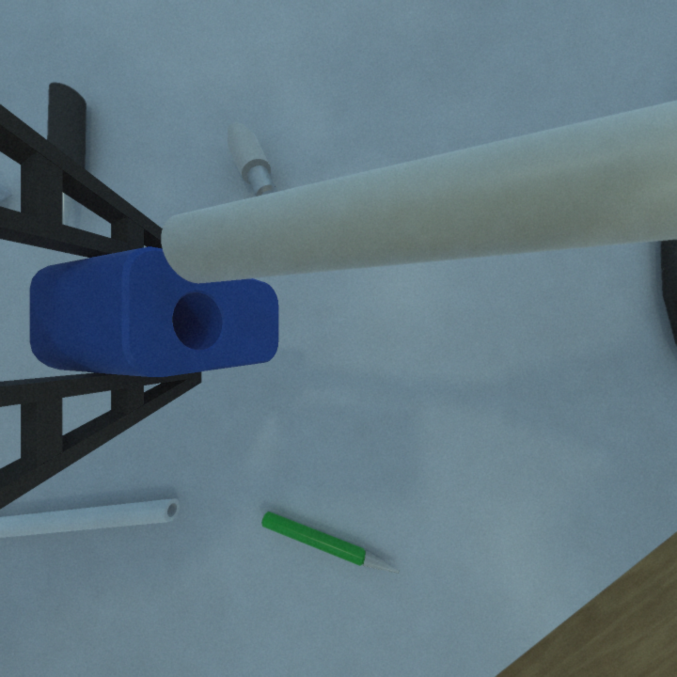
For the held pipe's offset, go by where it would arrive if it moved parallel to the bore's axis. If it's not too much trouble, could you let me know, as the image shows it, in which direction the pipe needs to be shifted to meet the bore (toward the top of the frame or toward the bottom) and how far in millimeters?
Toward the bottom of the frame, 11.3 mm
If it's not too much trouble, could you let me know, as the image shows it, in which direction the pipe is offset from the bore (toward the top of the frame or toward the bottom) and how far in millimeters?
Toward the top of the frame, 11.3 mm
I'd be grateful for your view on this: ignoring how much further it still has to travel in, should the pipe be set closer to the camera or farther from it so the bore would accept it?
farther
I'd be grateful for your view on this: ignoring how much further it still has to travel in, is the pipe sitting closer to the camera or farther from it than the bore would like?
closer
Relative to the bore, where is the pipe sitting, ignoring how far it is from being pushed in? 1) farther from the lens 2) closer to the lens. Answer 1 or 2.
2
